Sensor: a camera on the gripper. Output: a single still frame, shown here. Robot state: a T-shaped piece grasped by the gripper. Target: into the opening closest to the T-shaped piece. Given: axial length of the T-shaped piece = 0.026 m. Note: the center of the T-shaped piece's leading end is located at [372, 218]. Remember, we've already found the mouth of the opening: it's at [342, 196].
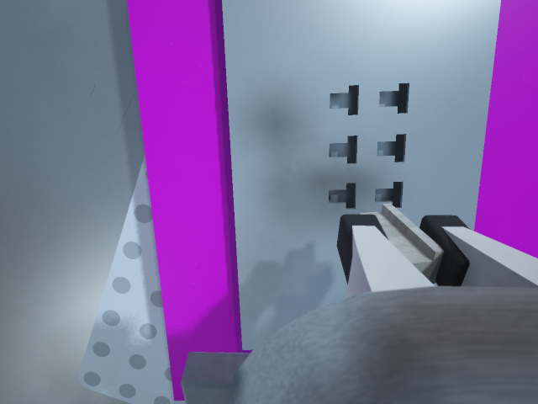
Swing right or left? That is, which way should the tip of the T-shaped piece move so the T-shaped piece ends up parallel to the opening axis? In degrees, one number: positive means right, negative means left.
12
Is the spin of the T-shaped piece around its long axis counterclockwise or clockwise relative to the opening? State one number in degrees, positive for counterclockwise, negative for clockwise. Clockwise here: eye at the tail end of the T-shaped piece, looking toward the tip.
-2
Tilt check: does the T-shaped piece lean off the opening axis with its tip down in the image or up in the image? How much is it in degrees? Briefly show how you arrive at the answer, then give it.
Tip at [372, 218]
20 mm back along its center line: [408, 255]
If it were straight, that would be at [396, 240]
The difference has a component of 16.6 px down in the image
At about 3.58 px/mm, that's 16.6 / 3.58 = 4.6 mm
Its tail end leans asin(4.6 / 20) = 13° that way, so its tip points up in the image
So: Up, 13°
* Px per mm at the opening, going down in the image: 2.3
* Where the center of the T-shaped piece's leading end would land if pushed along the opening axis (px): [349, 195]
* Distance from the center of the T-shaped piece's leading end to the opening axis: 3.0 mm
